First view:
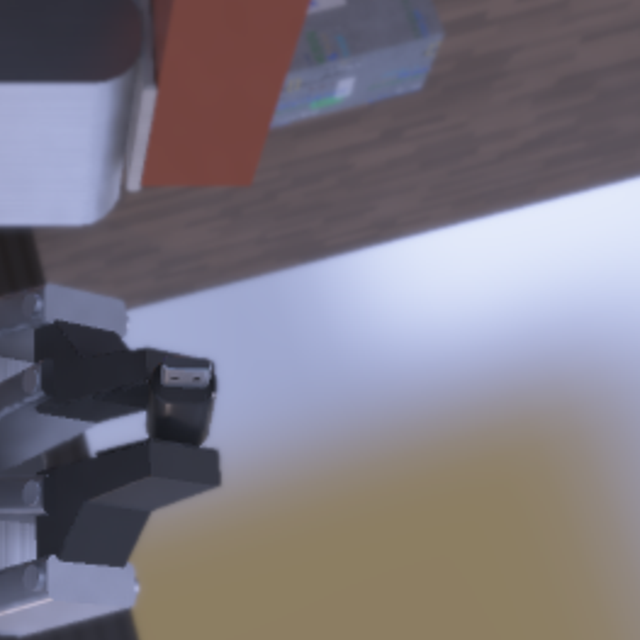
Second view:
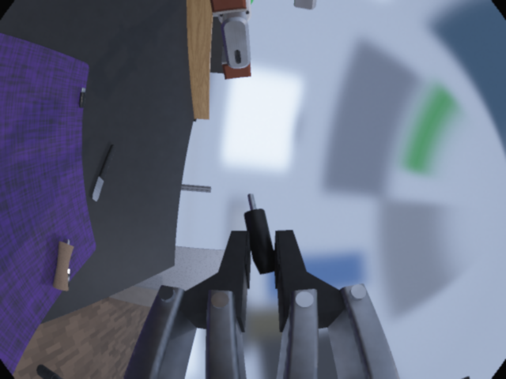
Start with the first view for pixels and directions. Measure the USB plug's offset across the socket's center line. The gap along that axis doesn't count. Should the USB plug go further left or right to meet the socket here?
left
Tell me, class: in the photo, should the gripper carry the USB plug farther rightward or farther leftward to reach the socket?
It should carry it farther leftward.
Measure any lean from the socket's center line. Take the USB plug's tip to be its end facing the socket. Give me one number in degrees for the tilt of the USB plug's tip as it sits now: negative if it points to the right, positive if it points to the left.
+3°
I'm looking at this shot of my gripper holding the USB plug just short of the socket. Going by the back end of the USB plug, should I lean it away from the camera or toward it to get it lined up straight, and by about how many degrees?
Away from the camera, 6°
